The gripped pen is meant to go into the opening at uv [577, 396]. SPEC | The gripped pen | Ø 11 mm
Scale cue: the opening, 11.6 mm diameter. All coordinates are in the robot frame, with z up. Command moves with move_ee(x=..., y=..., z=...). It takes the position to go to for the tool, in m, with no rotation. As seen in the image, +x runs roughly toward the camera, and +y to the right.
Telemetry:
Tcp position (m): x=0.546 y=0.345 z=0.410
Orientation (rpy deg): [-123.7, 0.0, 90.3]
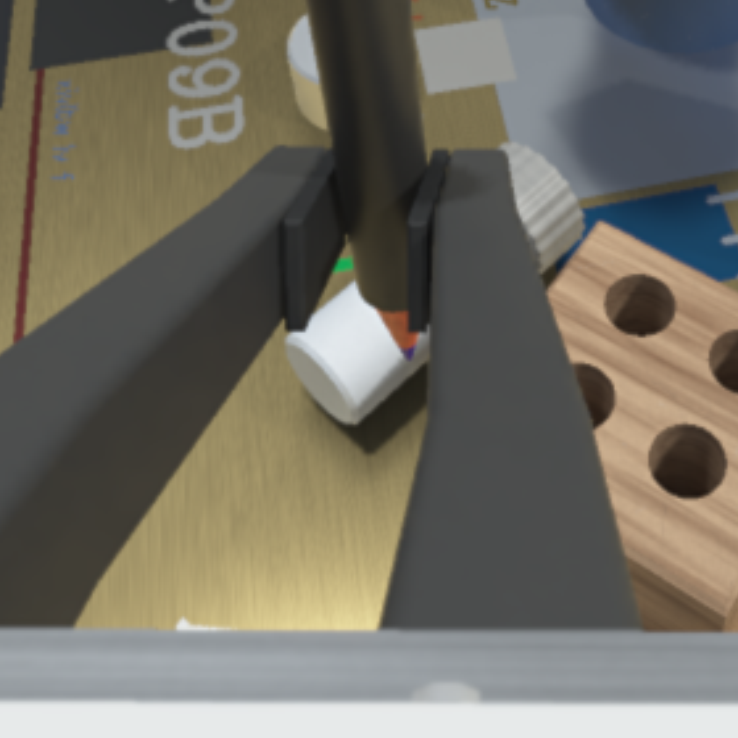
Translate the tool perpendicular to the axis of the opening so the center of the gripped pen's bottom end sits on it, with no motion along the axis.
move_ee(x=0.547, y=0.370, z=0.410)
